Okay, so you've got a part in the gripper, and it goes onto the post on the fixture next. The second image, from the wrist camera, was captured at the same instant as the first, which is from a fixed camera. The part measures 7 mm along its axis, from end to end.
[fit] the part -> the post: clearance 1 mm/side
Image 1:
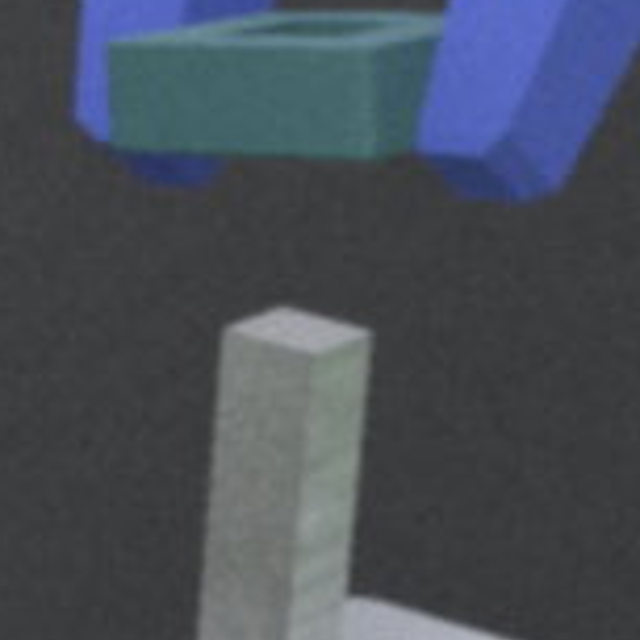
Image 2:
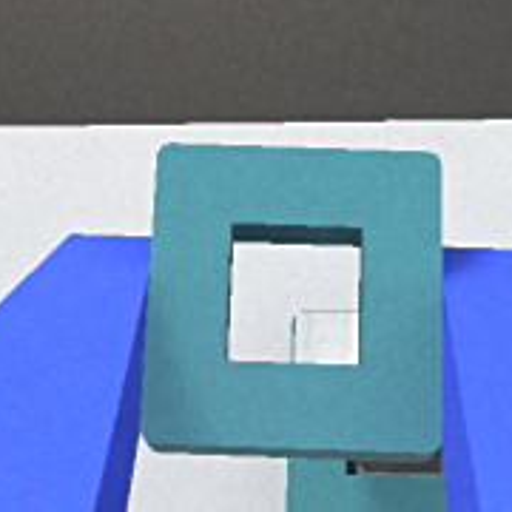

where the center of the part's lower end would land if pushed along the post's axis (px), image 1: x=303, y=338
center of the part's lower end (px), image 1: x=321, y=136
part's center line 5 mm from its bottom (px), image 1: x=317, y=56
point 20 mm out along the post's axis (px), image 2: x=292, y=307
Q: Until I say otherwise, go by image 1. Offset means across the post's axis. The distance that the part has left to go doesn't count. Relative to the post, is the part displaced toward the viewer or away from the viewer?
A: Toward the viewer
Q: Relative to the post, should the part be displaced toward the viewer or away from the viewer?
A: Away from the viewer
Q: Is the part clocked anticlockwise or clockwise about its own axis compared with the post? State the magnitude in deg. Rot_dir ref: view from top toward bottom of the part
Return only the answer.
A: 0 degrees
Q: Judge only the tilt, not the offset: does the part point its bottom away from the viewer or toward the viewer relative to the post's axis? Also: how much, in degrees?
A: toward, 7 degrees
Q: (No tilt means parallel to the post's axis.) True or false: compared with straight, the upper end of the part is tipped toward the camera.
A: False
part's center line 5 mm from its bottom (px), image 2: x=294, y=297
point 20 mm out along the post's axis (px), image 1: x=326, y=23
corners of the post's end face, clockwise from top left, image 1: x=223, y=328, x=282, y=307, x=371, y=331, x=314, y=353
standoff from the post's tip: 13 mm
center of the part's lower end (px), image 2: x=294, y=309
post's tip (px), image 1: x=298, y=330
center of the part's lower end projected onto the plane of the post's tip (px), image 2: x=325, y=344
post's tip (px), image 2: x=339, y=360
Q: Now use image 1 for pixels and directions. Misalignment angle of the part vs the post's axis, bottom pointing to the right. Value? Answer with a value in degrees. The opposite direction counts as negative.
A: 8
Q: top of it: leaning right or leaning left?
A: left
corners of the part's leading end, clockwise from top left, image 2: x=163, y=165, x=434, y=174, x=434, y=463, x=145, y=453
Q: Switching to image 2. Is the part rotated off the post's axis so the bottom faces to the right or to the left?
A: left
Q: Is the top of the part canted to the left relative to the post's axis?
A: no
